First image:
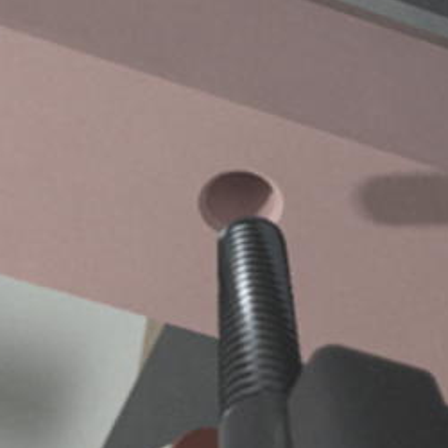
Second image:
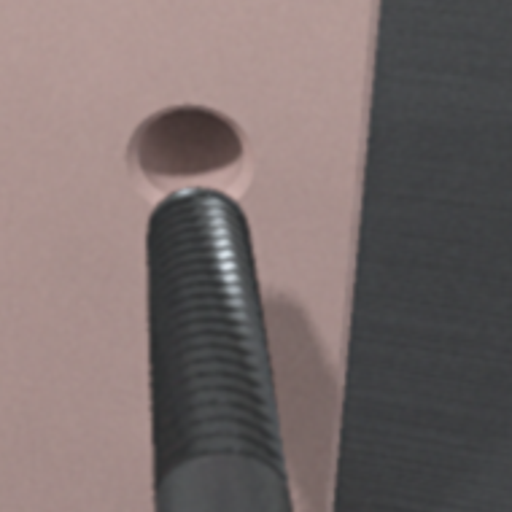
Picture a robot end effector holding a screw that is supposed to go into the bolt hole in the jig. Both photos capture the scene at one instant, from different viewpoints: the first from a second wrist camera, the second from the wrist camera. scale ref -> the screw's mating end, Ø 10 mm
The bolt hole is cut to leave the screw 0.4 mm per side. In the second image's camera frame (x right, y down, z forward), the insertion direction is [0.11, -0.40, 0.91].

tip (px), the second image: (197, 228)
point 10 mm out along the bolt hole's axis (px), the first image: (240, 246)
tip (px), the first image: (251, 243)
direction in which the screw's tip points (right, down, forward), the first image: [0.01, -0.40, 0.91]
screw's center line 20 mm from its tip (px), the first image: (258, 338)
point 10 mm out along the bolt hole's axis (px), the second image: (184, 216)
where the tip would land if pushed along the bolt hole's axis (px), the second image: (201, 172)
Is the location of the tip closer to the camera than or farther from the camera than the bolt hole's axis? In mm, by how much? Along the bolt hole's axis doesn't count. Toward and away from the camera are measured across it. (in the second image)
1 mm farther
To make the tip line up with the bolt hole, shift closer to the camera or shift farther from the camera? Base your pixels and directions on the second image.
closer
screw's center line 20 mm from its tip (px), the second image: (210, 370)
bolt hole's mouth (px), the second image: (189, 161)
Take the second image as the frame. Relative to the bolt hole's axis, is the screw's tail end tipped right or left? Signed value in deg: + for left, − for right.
-6
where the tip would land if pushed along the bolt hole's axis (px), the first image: (251, 200)
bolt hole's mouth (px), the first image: (240, 204)
